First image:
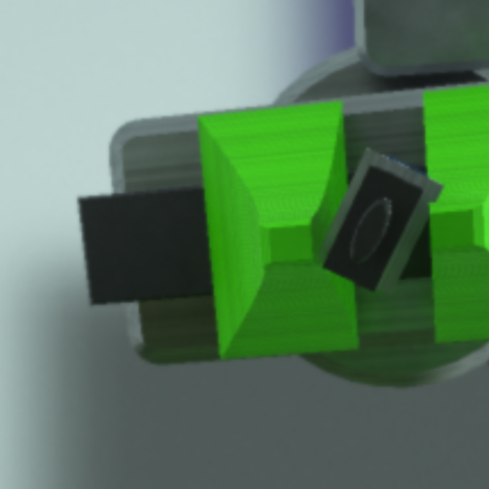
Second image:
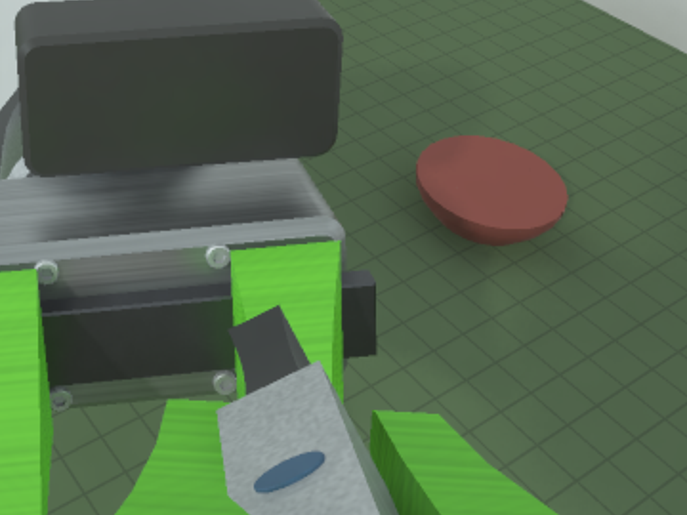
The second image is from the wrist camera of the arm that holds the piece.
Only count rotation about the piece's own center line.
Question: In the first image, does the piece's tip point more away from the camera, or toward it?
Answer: toward

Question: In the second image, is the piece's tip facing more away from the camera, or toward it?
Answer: away

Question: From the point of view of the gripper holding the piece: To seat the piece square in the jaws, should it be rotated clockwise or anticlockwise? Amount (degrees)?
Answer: clockwise, 30.2 degrees
